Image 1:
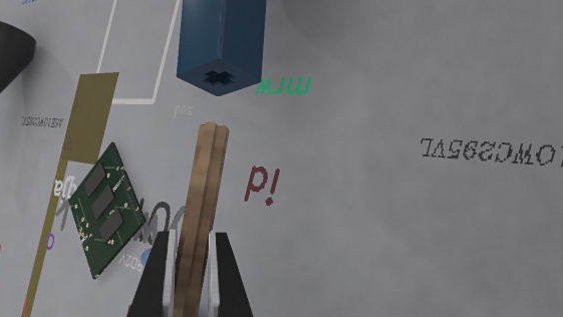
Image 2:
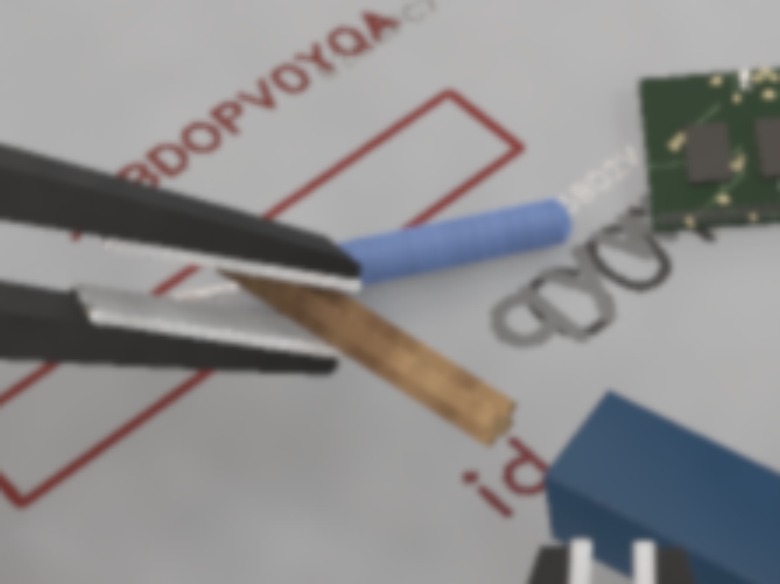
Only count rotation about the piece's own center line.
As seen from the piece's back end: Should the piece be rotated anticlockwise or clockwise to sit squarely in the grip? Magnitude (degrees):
clockwise, 19°
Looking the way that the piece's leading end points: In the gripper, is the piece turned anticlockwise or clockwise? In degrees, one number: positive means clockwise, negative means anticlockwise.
-19
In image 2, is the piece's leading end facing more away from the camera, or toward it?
toward
